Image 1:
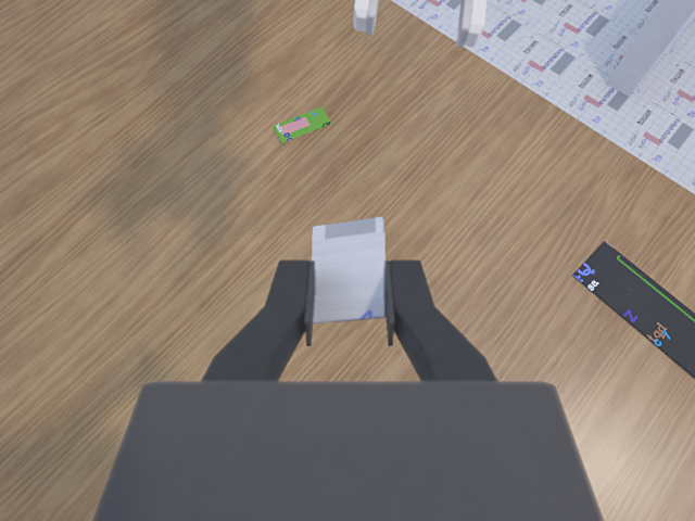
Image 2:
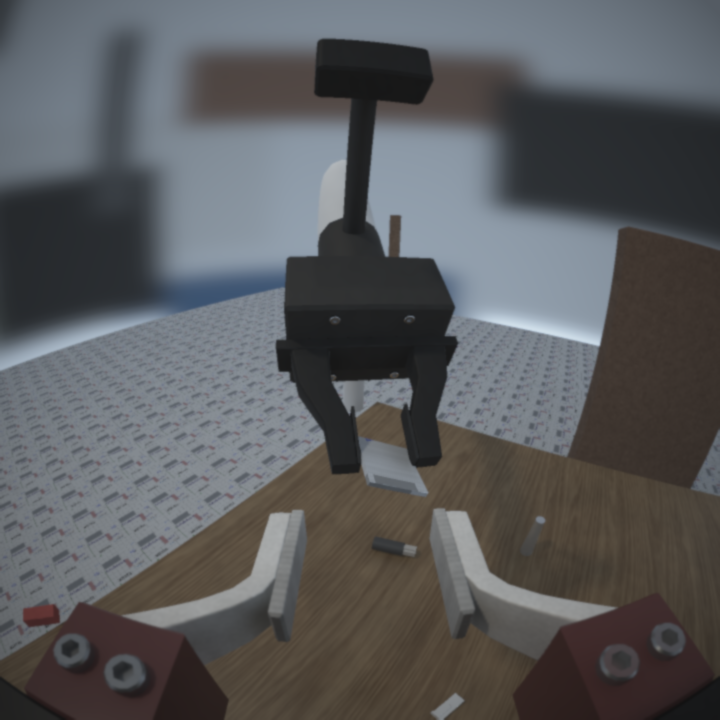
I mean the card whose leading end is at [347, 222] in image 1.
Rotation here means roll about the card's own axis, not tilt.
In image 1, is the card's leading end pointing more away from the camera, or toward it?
away

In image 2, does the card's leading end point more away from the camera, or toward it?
toward

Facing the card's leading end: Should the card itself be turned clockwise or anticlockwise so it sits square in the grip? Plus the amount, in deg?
anticlockwise, 21 degrees

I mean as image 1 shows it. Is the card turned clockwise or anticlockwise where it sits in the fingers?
anticlockwise
